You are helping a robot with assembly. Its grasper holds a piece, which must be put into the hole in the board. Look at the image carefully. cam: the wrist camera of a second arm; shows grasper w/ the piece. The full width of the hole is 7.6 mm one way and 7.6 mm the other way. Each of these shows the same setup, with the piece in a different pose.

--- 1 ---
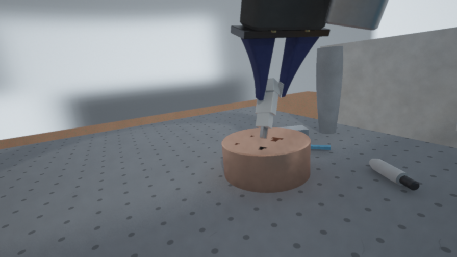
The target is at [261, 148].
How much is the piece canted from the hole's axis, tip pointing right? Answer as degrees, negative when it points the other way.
-9.8
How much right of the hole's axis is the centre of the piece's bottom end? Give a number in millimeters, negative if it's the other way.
1.0
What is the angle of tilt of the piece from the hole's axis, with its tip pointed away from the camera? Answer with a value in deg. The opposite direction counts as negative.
-27.0
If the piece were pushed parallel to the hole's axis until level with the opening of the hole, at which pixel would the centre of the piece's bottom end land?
[262, 147]

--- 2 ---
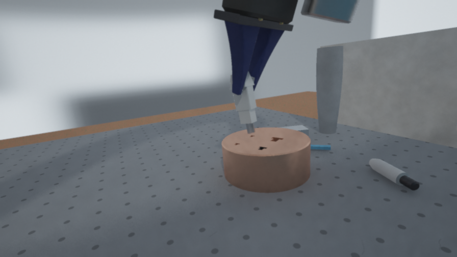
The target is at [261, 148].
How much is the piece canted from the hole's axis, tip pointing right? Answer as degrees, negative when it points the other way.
7.3
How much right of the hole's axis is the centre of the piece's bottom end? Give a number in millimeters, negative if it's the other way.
-9.8
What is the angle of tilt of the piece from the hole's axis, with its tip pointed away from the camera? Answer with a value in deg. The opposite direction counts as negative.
-4.2
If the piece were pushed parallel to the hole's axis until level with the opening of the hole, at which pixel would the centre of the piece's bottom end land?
[251, 145]

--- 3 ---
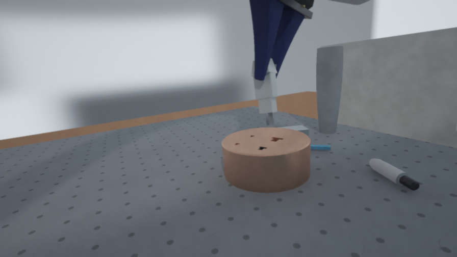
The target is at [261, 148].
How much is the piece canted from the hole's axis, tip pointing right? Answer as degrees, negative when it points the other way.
4.0
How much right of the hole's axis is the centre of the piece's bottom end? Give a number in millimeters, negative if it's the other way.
8.2
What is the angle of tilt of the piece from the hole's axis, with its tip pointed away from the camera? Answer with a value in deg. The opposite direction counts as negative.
-12.3
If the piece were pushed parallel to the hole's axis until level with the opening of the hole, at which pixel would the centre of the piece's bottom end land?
[270, 149]

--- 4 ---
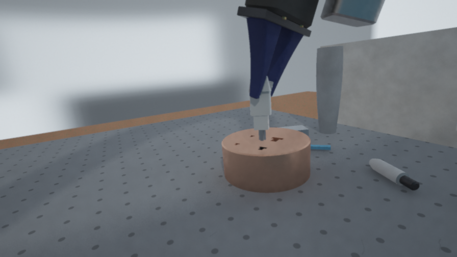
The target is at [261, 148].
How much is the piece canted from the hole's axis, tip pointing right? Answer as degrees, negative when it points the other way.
0.1
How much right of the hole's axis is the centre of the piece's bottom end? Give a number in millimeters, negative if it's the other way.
0.8
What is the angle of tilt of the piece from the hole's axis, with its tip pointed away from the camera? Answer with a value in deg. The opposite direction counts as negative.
-5.9
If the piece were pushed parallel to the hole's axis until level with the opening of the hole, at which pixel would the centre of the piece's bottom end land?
[262, 149]

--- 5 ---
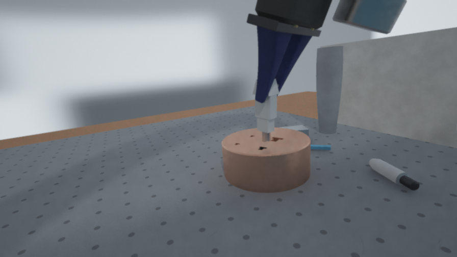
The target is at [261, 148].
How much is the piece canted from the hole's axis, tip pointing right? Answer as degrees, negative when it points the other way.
-2.4
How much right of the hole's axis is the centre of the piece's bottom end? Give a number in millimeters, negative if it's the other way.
3.9
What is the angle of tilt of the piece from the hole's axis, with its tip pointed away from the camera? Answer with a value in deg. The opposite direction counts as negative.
1.8
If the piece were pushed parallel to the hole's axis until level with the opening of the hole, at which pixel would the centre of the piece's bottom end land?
[265, 147]

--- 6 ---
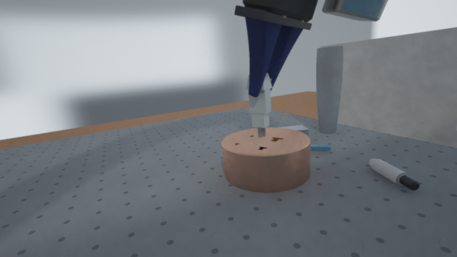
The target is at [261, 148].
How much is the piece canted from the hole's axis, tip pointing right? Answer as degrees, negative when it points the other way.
0.0
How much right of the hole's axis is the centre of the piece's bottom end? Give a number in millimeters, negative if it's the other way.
0.0
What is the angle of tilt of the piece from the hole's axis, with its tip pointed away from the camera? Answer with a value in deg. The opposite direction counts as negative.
0.0
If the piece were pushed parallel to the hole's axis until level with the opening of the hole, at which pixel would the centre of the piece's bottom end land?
[261, 148]

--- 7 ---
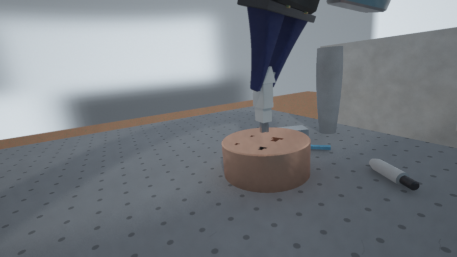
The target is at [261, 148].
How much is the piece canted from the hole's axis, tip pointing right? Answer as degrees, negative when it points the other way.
-0.6
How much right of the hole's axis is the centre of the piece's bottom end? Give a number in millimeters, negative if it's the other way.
2.6
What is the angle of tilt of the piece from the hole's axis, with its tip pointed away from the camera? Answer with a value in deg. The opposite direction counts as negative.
0.4
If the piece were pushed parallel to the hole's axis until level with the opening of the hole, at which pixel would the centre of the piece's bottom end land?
[264, 149]

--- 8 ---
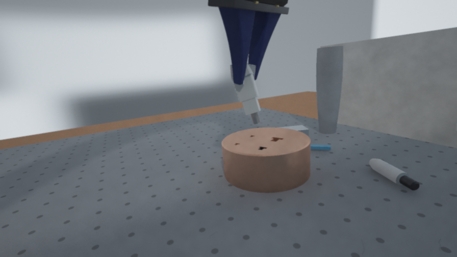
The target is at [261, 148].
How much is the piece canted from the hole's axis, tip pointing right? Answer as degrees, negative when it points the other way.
13.9
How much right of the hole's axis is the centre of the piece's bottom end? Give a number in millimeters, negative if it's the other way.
-3.6
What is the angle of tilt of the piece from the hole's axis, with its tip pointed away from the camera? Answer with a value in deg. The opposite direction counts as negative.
-8.2
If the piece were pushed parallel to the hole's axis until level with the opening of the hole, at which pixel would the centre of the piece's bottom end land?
[258, 147]
